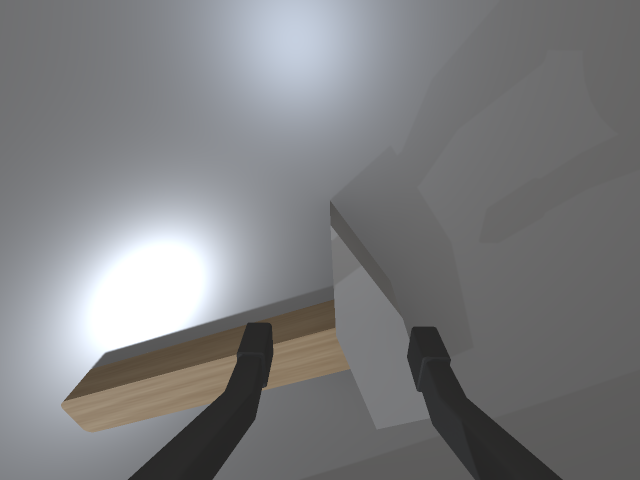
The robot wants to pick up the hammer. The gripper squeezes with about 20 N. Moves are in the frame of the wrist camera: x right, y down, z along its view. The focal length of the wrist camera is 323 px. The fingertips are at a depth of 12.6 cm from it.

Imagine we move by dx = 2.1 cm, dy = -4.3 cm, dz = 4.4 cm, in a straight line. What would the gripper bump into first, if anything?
The table
